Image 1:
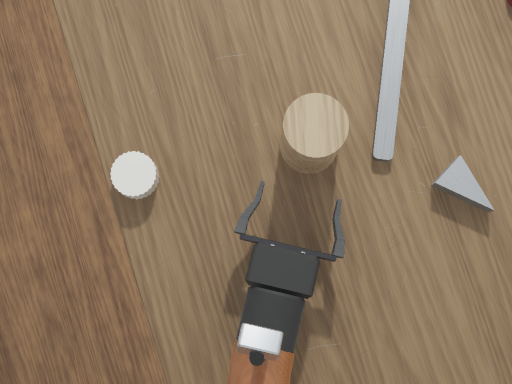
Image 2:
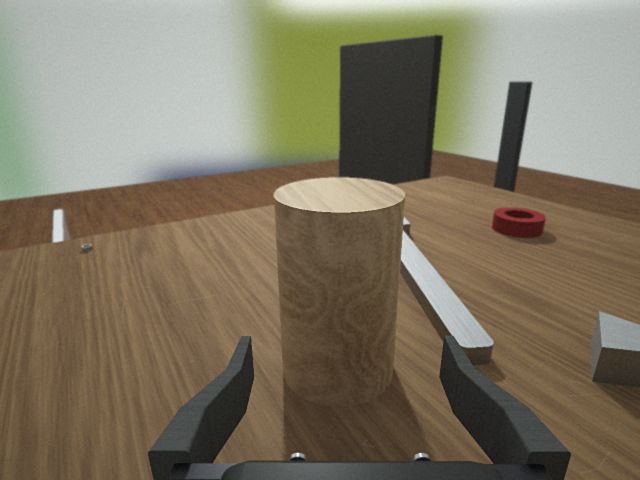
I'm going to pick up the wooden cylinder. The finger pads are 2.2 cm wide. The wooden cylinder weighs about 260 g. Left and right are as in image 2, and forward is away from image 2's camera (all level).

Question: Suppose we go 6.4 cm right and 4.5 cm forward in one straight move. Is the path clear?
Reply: No
